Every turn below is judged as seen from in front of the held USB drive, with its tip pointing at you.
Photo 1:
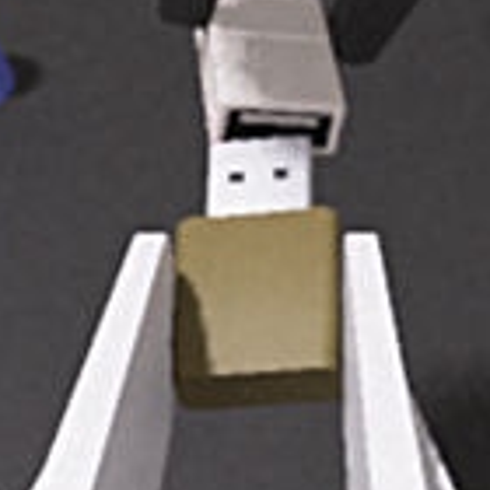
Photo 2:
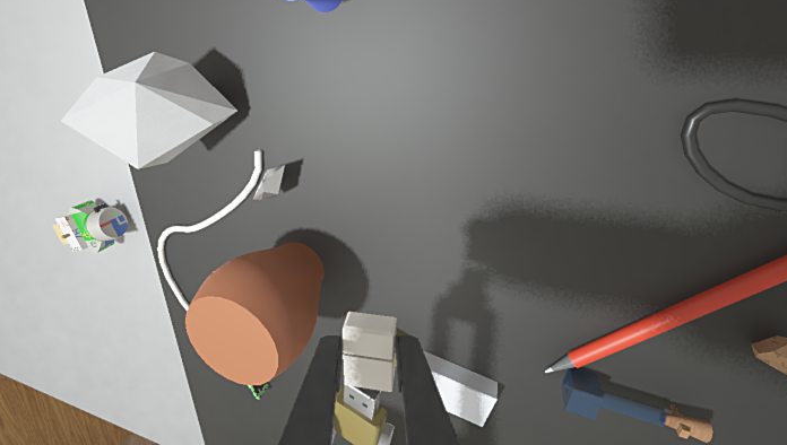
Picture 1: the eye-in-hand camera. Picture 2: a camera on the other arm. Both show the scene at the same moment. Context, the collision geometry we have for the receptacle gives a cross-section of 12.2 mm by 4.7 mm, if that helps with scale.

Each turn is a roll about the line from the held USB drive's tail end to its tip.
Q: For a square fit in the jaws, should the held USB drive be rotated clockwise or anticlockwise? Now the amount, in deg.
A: anticlockwise, 8°
